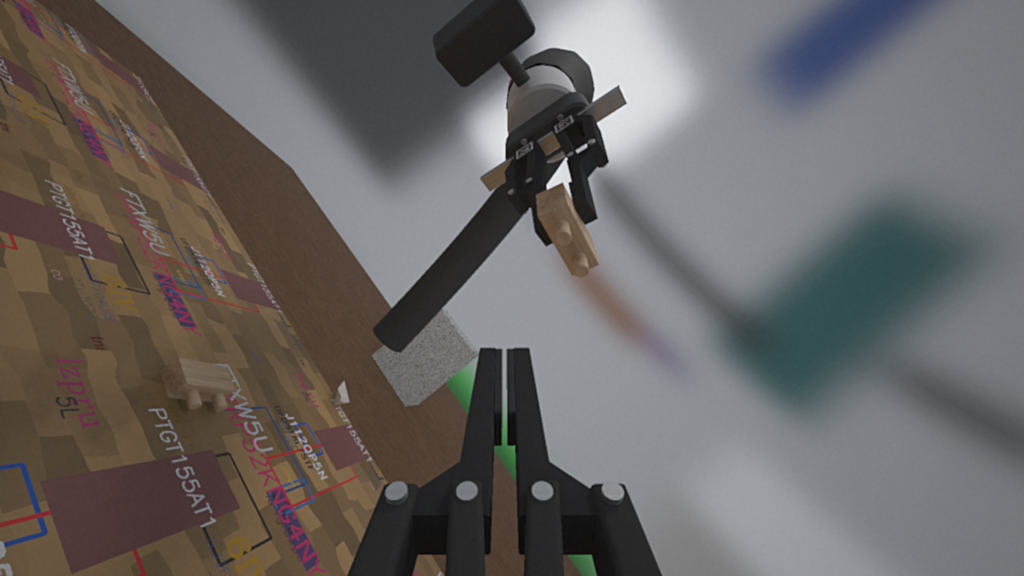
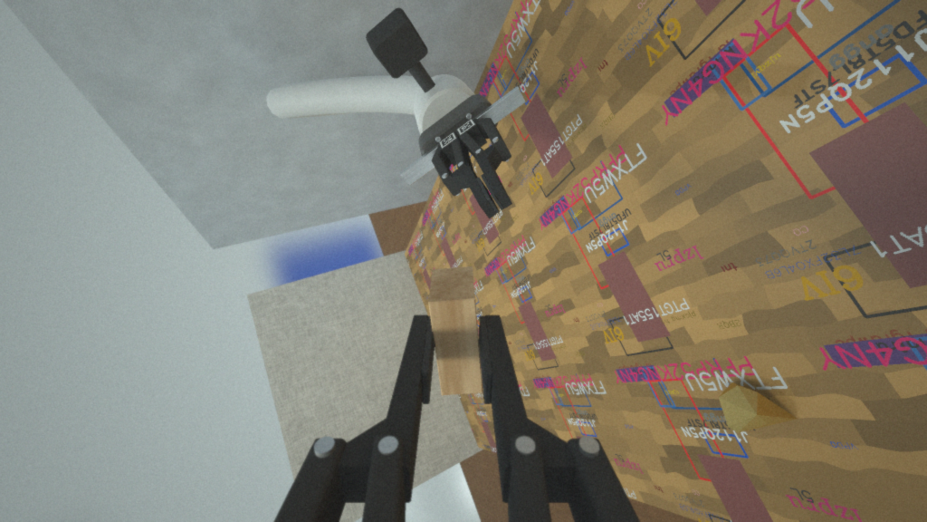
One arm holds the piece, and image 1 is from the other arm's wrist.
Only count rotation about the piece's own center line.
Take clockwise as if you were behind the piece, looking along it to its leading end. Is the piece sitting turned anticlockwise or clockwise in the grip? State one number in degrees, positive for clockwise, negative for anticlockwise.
-5
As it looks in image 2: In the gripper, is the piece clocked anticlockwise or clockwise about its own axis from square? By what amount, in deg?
Anticlockwise, 5°
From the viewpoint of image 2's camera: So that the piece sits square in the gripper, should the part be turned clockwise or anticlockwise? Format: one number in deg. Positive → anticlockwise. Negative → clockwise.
-5
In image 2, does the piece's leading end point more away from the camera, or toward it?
Away
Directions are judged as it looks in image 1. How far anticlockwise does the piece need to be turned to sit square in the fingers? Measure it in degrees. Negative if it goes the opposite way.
5
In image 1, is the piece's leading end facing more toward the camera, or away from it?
Toward
